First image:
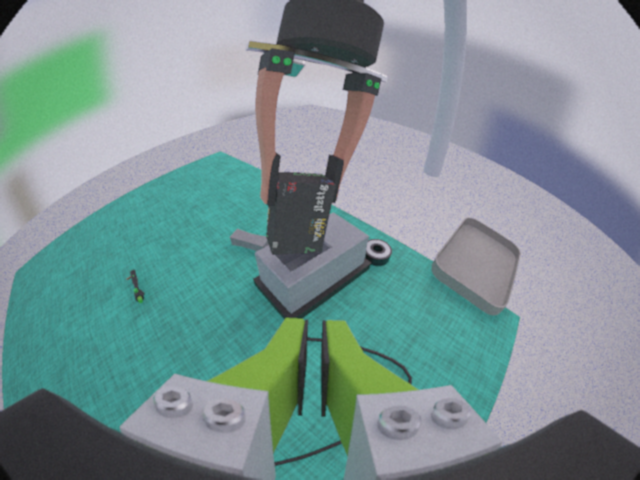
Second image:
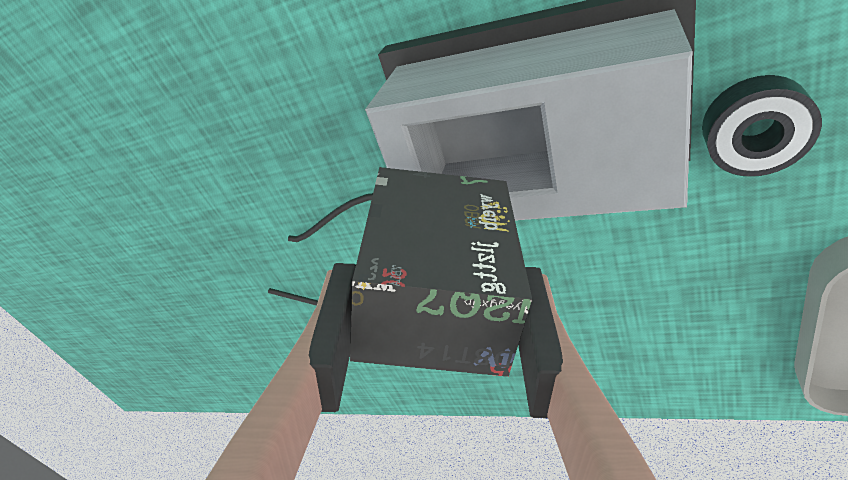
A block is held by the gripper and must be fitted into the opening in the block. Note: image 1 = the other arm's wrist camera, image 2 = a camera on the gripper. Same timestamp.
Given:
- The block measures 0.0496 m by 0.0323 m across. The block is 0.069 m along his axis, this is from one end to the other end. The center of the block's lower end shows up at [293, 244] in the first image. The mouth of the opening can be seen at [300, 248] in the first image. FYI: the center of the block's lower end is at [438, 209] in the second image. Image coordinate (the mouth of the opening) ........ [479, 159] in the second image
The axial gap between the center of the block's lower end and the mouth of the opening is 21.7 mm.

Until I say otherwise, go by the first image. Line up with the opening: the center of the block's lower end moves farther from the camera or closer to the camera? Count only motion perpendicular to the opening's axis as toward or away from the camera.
farther
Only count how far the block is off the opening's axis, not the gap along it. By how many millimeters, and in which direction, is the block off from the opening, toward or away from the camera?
16 mm toward the camera
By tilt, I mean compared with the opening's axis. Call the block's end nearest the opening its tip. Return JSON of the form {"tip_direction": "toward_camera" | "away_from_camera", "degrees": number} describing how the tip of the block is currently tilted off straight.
{"tip_direction": "toward_camera", "degrees": 10.0}
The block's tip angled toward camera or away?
toward
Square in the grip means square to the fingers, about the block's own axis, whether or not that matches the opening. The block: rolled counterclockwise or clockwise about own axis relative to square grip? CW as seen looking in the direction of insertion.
clockwise
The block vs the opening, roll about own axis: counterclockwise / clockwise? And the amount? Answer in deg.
clockwise, 21.6°
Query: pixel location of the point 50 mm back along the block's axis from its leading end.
[299, 197]
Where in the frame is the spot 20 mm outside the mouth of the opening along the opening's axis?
[300, 235]
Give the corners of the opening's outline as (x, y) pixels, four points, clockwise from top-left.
[270, 250], [309, 230], [330, 246], [291, 270]
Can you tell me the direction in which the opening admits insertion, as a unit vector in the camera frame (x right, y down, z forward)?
[-0.04, 0.72, 0.69]
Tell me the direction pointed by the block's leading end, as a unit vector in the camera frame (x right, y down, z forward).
[-0.18, 0.83, 0.53]
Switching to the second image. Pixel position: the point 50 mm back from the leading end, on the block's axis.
[436, 289]
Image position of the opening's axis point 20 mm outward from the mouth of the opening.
[471, 186]
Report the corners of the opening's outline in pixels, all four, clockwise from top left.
[405, 128], [539, 107], [552, 190], [430, 202]
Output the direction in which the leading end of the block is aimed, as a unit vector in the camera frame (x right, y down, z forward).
[0.03, -0.57, 0.82]
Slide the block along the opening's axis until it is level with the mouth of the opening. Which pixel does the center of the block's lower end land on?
[449, 180]
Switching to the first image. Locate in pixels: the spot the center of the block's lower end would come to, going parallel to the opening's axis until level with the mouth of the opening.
[294, 259]
